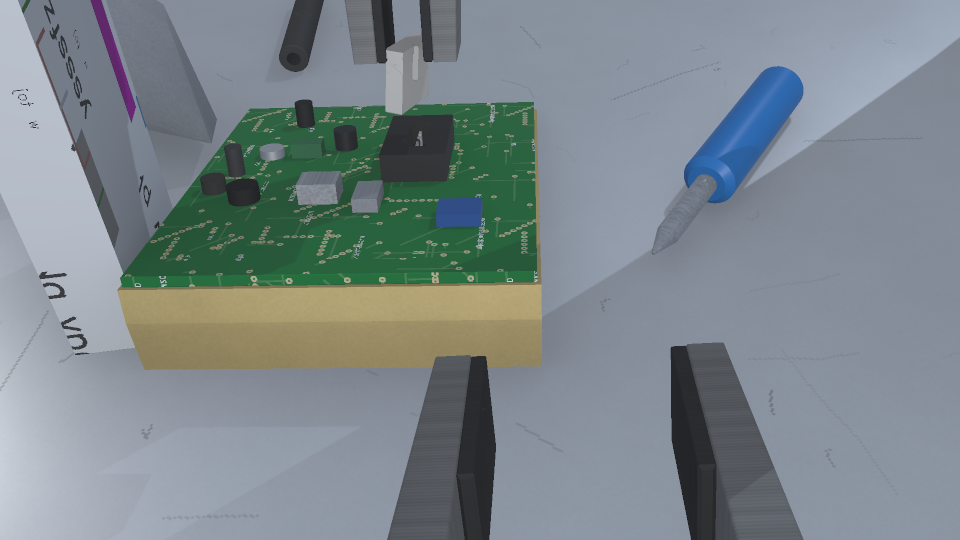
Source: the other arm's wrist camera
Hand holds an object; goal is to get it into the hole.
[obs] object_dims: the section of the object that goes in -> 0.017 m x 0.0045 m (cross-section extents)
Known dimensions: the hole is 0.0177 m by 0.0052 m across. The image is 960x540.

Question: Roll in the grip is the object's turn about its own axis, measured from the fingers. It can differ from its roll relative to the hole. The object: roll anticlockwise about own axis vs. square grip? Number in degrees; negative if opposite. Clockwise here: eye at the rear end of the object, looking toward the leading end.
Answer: -18
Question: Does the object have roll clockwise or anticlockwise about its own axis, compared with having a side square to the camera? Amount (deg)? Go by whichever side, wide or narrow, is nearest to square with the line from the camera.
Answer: clockwise, 24°
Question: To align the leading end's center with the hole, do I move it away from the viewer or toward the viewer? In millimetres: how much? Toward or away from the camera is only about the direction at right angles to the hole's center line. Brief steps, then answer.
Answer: Leading end at [407, 104], hole at [417, 133]
Gap along the axis ≈ 9.7 mm
Pushed straight in, it lands at [410, 139]
Its miss has a component of 5.2 px toward the viewer
Scale that way ≈ 1.34 px/mm
Offset = 5.2 / 1.34 = 3.9 mm
So: away, 3.9 mm
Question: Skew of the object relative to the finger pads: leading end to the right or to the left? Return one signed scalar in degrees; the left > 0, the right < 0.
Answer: 6
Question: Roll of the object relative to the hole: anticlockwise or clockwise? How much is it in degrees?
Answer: clockwise, 18°
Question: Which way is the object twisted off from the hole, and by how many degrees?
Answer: Clockwise, 18°
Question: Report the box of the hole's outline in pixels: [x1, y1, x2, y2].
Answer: [404, 122, 430, 146]
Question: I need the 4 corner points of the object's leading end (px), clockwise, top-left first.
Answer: [385, 112], [412, 93], [428, 96], [402, 115]
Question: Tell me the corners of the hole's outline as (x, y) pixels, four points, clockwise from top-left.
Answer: [411, 122], [430, 122], [424, 146], [404, 146]
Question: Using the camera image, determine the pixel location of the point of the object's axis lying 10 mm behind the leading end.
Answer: [408, 65]
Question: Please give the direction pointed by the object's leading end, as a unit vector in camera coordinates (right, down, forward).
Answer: [-0.06, 0.87, 0.48]
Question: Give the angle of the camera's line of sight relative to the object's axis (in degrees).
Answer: 71°
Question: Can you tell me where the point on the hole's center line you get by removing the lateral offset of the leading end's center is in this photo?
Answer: [415, 98]
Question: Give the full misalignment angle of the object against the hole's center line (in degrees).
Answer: 6°
